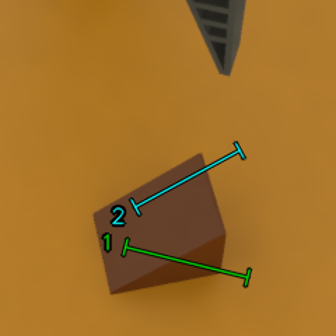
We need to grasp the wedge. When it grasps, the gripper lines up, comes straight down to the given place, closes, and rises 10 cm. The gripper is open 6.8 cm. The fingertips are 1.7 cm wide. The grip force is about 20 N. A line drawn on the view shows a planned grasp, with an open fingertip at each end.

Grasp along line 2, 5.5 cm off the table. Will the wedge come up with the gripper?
No.
